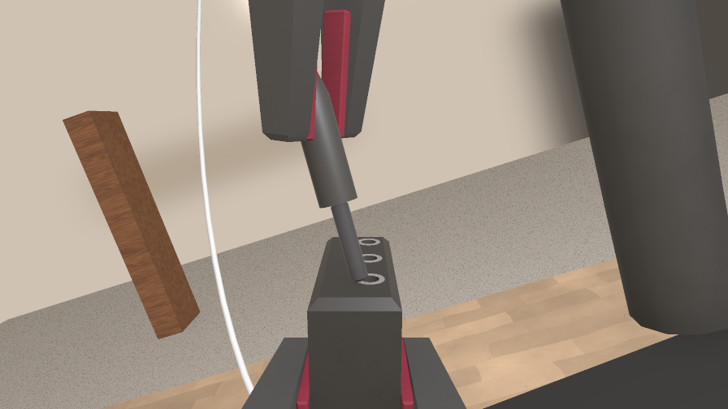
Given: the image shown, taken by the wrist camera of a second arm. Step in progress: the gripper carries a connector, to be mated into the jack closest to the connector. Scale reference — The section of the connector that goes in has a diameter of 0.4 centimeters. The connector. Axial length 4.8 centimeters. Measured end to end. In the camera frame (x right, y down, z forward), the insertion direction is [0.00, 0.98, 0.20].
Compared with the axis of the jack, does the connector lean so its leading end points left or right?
Right

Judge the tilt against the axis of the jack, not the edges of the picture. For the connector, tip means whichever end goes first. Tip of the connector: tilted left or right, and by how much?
Right by 15.3°

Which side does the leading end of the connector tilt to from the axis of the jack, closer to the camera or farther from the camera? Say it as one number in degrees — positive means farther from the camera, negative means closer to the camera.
-6.0

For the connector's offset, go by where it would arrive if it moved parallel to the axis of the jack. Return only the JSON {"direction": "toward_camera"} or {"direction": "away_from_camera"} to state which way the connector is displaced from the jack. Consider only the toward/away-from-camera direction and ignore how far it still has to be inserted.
{"direction": "toward_camera"}
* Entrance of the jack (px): (369, 278)
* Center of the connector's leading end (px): (360, 279)
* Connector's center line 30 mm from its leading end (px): (323, 149)
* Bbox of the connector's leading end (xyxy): [354, 277, 366, 282]
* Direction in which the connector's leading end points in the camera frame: [0.26, 0.96, 0.10]
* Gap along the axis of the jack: 1 mm
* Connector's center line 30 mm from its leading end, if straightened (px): (359, 145)
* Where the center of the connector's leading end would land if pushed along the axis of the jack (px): (360, 282)
